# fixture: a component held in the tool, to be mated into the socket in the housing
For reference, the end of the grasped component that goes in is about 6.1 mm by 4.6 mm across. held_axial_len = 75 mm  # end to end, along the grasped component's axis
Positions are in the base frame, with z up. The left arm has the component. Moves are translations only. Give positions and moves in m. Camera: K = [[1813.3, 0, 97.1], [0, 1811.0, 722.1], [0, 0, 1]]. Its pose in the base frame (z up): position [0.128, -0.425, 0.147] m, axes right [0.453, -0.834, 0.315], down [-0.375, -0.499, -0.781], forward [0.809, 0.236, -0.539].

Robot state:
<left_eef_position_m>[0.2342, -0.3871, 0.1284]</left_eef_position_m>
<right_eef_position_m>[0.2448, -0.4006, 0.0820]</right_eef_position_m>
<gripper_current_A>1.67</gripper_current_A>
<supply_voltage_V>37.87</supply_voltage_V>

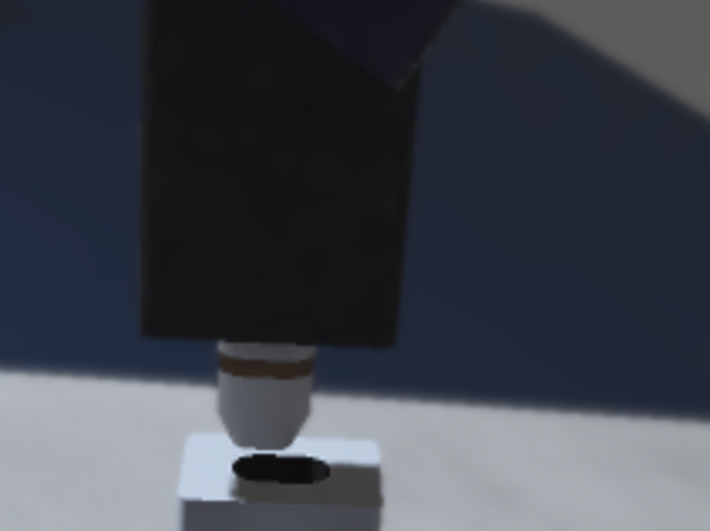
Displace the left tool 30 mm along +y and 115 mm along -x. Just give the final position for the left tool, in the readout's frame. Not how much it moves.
[0.1192, -0.3571, 0.1284]
